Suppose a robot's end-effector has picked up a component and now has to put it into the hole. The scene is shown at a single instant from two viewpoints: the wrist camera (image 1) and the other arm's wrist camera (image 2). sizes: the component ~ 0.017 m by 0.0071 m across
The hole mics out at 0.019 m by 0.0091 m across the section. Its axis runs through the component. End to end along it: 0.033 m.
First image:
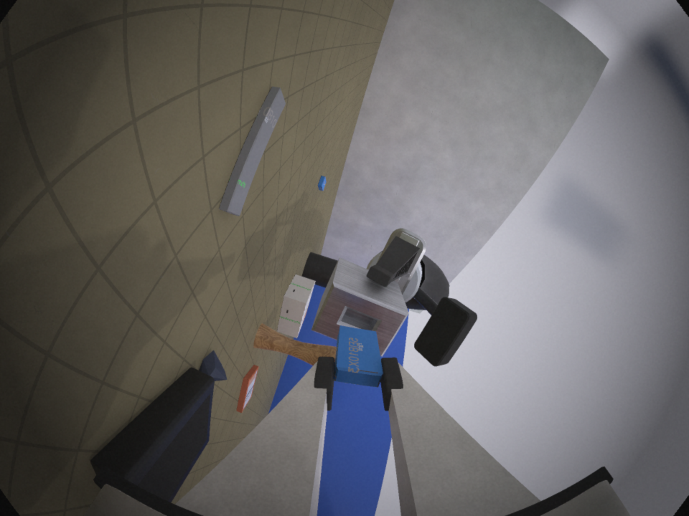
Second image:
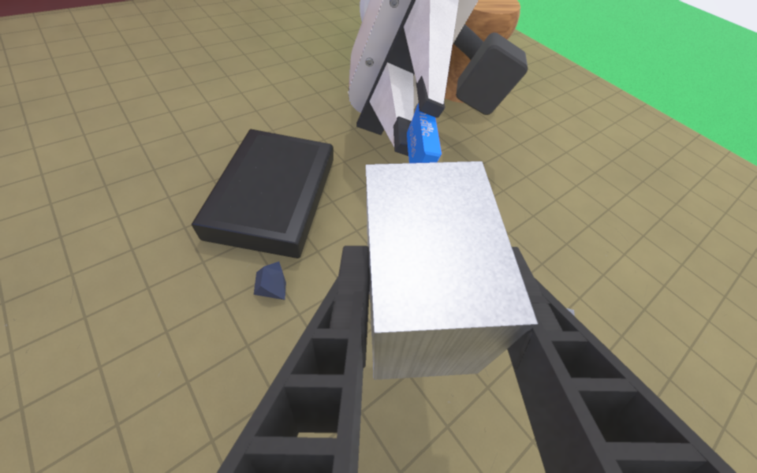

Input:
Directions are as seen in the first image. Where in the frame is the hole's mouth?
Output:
(359, 322)
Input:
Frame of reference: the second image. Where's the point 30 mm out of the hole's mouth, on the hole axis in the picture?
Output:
(408, 153)
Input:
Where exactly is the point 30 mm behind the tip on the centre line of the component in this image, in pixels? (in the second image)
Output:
(419, 123)
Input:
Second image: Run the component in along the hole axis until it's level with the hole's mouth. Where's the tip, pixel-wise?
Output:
(435, 217)
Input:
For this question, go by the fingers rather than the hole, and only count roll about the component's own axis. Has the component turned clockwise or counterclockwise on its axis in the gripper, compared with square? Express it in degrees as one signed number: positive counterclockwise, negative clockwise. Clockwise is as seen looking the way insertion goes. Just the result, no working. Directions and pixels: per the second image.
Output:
-10
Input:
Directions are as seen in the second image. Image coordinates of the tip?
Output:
(425, 169)
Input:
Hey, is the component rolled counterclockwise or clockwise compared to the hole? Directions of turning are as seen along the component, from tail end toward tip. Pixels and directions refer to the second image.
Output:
Counterclockwise
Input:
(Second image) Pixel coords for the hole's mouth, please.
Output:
(417, 210)
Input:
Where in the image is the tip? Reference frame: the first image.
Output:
(356, 334)
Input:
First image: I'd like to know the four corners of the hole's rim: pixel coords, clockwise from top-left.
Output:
(347, 309), (377, 322), (370, 334), (340, 322)
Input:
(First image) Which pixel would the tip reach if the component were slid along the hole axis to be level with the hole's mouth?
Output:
(357, 309)
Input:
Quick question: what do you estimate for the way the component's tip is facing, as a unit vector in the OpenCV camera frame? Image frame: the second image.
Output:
[0.01, 0.83, -0.56]
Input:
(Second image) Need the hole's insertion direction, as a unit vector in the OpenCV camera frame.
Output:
[0.06, 0.82, -0.57]
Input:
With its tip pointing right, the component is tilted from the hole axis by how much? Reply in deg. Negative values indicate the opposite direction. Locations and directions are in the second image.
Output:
-3
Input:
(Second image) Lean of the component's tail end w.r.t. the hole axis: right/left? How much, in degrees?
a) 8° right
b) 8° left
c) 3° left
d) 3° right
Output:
d
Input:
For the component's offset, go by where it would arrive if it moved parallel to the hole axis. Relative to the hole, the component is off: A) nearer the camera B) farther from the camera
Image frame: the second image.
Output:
B
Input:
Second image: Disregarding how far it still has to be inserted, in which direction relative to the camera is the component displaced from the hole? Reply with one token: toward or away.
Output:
away
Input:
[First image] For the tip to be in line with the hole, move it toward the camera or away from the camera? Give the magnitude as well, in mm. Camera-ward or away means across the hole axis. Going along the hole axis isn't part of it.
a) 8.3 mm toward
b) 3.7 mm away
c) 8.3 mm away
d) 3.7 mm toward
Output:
c
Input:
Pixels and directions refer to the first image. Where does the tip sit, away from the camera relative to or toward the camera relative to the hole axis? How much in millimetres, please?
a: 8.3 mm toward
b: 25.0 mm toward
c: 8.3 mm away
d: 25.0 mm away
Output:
a
